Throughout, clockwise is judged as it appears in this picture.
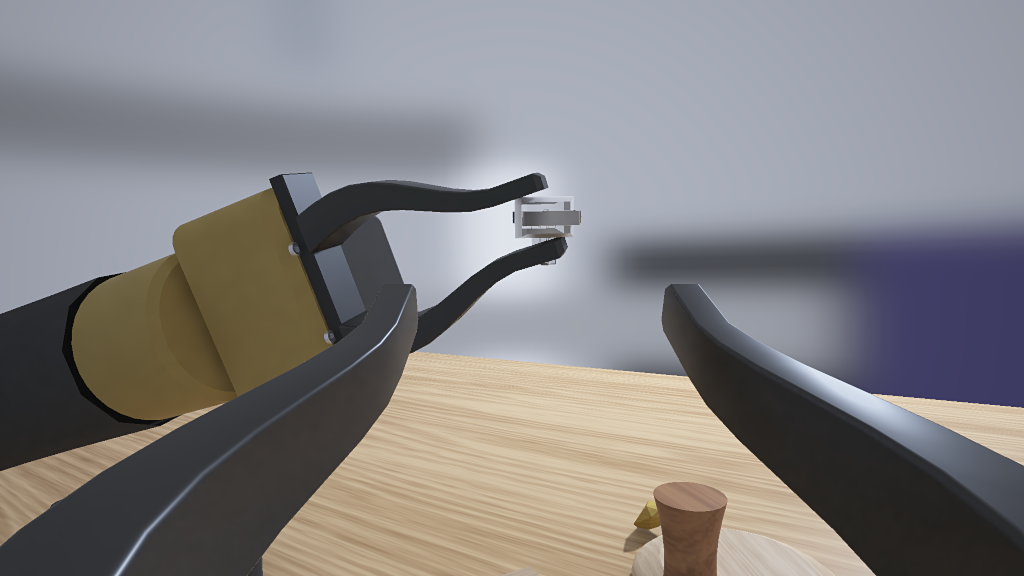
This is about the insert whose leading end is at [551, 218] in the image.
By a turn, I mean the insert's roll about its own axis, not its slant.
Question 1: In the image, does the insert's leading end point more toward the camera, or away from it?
Toward

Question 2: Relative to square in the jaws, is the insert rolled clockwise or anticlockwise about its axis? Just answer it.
Clockwise

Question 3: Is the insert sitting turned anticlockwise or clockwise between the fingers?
Clockwise
